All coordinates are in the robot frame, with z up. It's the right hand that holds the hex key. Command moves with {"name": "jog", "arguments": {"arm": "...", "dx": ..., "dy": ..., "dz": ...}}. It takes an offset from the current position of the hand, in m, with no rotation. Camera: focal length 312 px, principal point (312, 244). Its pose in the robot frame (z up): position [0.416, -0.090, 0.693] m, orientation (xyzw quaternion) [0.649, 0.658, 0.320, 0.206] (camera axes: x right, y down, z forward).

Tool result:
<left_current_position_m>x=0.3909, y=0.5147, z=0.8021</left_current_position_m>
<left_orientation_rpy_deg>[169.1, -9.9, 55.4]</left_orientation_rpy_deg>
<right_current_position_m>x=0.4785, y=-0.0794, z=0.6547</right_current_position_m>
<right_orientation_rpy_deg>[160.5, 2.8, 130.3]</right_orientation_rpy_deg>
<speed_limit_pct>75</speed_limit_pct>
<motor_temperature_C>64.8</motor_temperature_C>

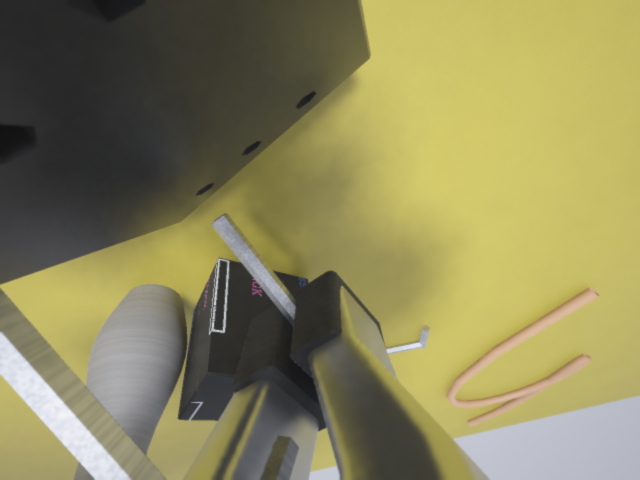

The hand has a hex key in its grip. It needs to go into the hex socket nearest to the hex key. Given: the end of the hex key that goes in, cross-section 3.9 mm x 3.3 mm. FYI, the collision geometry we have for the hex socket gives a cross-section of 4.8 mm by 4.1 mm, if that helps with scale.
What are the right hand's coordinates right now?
x=0.4785, y=-0.0794, z=0.6547
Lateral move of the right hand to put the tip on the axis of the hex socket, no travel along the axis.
{"name": "jog", "arguments": {"arm": "right", "dx": 0.0002, "dy": 0.0010, "dz": -0.0012}}
